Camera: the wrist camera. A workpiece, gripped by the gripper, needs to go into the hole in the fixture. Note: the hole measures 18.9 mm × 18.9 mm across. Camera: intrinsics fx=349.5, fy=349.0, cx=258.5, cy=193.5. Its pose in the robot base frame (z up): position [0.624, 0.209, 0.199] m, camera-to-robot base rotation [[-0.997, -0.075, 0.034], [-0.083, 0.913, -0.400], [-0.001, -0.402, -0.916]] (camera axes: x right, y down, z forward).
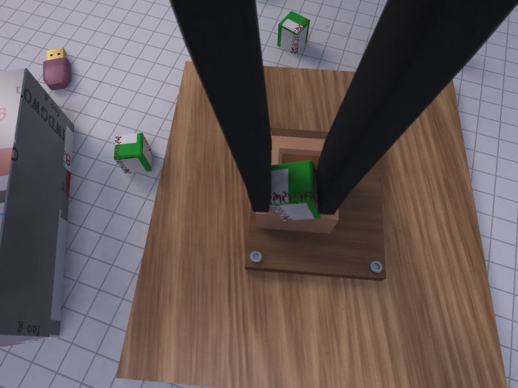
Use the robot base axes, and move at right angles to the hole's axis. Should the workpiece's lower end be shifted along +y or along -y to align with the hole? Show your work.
Move right ≈ -4.1 mm, along [-0.98, 0.19, 0.00]
Move farther from the camera ≈ 22.9 mm, along [-0.19, -0.98, 0.00]
y: -4.1 × 0.19 + 22.9 × -0.98 = -23.2 mm
Answer: -y
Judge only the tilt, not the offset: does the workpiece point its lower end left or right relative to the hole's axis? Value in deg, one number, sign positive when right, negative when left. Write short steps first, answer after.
Lower end at (302, 201)
20 mm back along its center line: (291, 182)
If it were straight, that would be at (308, 181)
The difference has a component of 16.3 px left
At about 2.72 px/mm, that's 16.3 / 2.72 = 6.0 mm
Its rear end leans asin(6.0 / 20) = 17° that way, so its lower end points right
Answer: 17
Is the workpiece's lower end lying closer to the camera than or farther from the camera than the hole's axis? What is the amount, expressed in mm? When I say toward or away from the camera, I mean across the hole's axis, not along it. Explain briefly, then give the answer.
Lower end at (302, 201), hole at (300, 169)
Gap along the axis ≈ 15.0 mm
Pushed straight in, it lands at (298, 214)
Its miss has a component of 43.9 px closer to the camera
Scale that way ≈ 1.91 px/mm
Offset = 43.9 / 1.91 = 23.0 mm
Answer: 23.0 mm closer
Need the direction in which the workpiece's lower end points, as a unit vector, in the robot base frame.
[-0.31, -0.03, -0.95]
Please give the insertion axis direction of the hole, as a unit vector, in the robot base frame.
[0.00, 0.00, -1.00]
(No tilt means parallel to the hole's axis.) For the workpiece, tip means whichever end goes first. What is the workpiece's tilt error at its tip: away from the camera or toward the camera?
The tip is off by 5° away from the camera.
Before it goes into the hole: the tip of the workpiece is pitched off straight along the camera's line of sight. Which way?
Away from the lens
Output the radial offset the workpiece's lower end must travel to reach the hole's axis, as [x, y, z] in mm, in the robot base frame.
[-0.4, -23.3, 0.0]
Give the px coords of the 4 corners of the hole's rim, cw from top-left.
(282, 151), (320, 154), (320, 188), (280, 185)
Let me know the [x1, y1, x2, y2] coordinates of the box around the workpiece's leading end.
[285, 184, 319, 219]
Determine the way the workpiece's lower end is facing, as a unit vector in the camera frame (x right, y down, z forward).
[0.31, 0.38, 0.87]
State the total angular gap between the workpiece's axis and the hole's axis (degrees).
18
